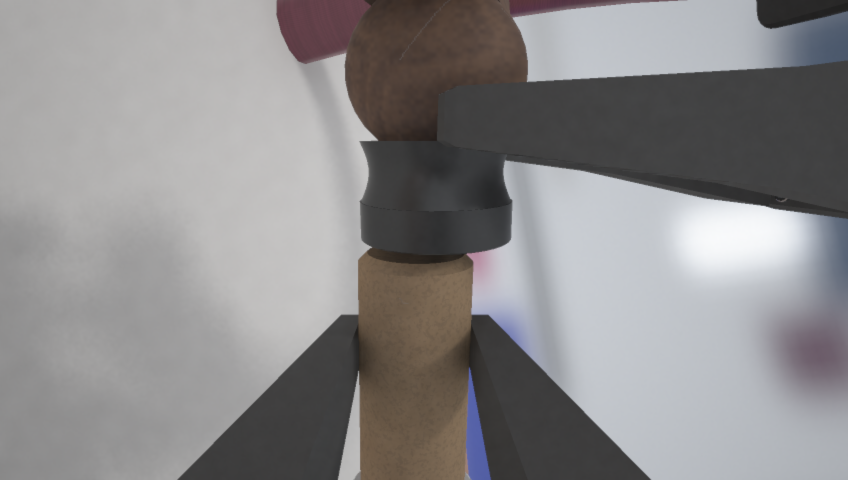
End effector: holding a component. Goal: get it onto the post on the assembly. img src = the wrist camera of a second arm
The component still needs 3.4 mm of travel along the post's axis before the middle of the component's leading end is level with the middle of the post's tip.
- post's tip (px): (416, 251)
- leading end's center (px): (435, 236)
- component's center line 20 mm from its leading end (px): (435, 143)
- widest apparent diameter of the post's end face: 97 px
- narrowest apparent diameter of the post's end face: 22 px
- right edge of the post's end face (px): (464, 252)
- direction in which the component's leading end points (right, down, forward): [0.01, 0.98, 0.22]
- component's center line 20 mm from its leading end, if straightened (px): (438, 143)
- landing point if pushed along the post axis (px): (435, 251)

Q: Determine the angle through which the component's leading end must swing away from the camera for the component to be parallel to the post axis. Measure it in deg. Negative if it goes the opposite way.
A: -1.0

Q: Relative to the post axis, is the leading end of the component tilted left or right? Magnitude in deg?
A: 1.4 deg right

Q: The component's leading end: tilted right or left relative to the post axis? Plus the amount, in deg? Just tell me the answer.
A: 1.4 deg right
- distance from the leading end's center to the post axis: 4.3 mm
